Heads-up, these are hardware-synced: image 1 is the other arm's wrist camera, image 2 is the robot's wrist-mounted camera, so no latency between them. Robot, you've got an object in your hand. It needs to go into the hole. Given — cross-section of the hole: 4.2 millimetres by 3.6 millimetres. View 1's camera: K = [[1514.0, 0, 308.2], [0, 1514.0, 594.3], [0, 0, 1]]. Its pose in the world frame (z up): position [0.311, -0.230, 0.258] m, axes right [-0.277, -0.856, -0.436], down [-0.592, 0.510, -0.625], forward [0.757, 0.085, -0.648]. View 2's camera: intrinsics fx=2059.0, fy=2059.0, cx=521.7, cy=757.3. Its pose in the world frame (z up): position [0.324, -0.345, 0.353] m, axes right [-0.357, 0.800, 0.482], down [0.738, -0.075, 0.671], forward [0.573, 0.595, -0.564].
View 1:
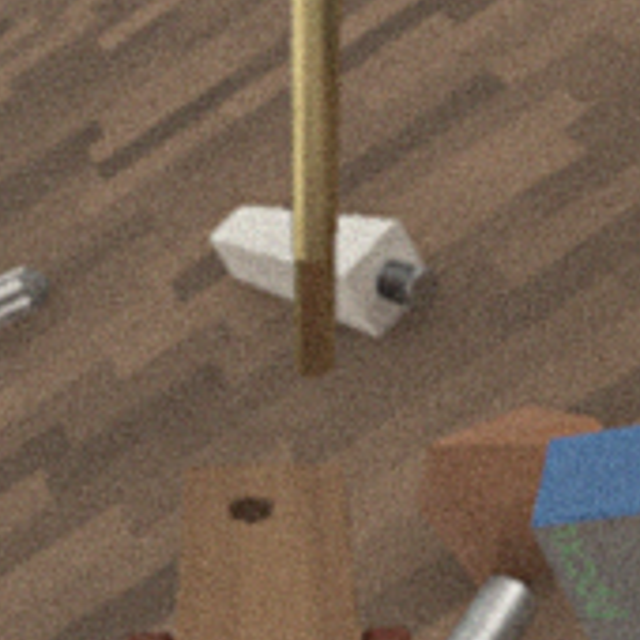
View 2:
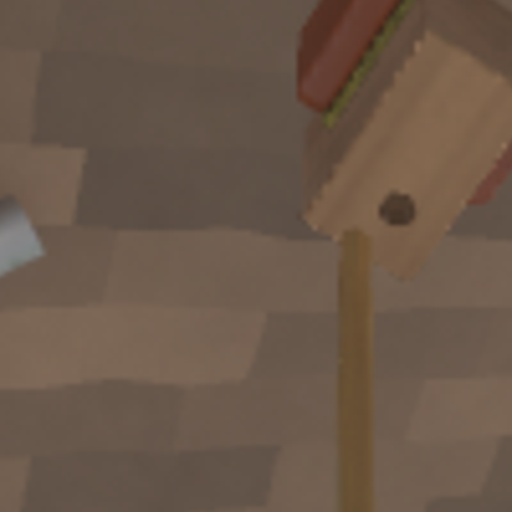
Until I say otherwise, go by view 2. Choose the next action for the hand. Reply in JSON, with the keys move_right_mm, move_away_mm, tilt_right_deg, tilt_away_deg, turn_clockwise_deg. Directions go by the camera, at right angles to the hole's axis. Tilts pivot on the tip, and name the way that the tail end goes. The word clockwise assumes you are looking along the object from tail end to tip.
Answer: {"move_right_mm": 4.6, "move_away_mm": 2.5, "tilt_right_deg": 0, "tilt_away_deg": 0, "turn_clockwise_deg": 18}
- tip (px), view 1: x=314, y=369
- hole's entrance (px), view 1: x=251, y=507
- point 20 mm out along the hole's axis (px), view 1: x=245, y=289
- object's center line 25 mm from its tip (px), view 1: x=316, y=49
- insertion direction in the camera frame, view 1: [0.00, 0.79, 0.62]
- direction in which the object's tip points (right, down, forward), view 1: [0.00, 0.79, 0.62]
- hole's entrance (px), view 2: x=398, y=210
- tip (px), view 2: x=355, y=241
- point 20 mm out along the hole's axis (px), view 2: x=402, y=295
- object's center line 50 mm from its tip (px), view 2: x=354, y=502
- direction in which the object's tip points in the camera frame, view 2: [-0.06, -0.63, 0.77]
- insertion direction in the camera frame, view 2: [-0.07, -0.63, 0.77]
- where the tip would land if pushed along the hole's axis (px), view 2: x=355, y=188
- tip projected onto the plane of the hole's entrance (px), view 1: x=313, y=503
